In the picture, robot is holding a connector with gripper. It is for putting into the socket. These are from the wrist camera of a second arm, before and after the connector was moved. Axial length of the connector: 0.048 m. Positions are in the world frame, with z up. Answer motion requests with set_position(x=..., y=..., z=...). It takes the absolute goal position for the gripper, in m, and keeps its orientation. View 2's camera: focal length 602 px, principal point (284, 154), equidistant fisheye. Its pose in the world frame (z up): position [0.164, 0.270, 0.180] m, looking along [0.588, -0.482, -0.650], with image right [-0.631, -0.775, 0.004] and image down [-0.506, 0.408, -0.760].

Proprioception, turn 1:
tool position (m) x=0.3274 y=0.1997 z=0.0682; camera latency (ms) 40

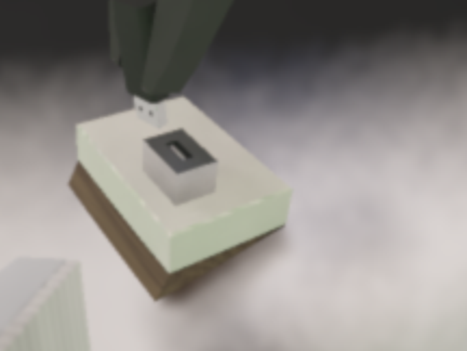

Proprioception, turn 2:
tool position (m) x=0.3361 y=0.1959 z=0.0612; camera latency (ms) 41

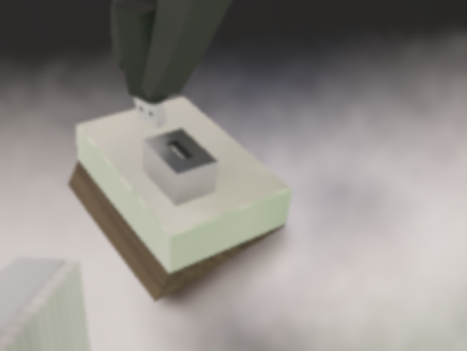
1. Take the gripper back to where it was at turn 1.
set_position(x=0.3274, y=0.1997, z=0.0682)
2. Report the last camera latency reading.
41 ms
